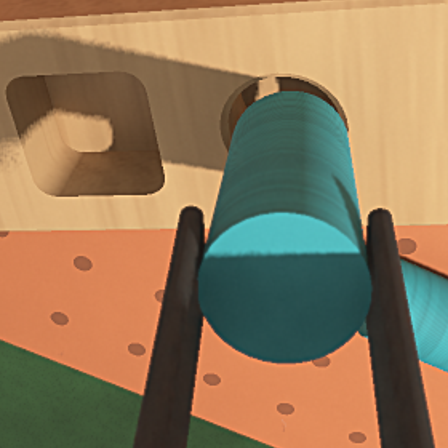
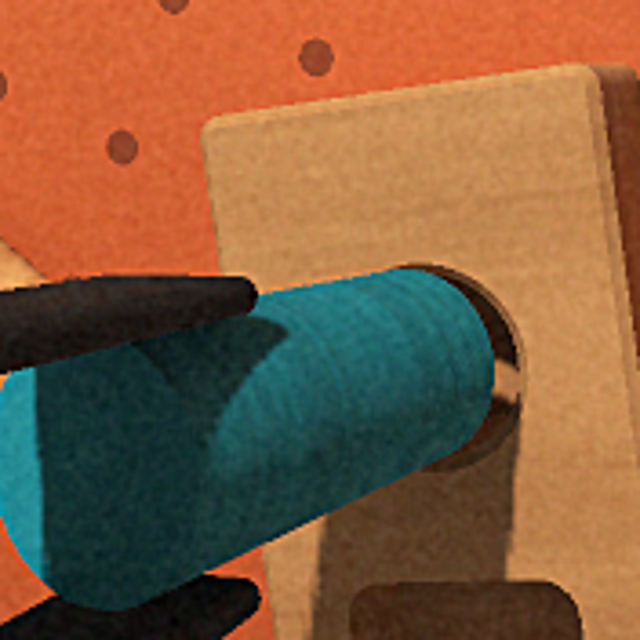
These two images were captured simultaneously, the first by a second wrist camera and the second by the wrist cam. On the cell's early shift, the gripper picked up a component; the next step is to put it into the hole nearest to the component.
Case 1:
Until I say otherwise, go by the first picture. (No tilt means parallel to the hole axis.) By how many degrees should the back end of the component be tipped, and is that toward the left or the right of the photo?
2°, toward the left.
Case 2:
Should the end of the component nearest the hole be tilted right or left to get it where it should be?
right
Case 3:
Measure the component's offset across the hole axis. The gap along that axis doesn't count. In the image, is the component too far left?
No
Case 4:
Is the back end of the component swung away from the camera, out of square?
No
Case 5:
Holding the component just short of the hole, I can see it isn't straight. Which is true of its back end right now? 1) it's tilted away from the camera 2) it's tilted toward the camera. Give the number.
2
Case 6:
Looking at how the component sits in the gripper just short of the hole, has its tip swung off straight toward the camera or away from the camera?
Its tip has swung 12° away from the camera.
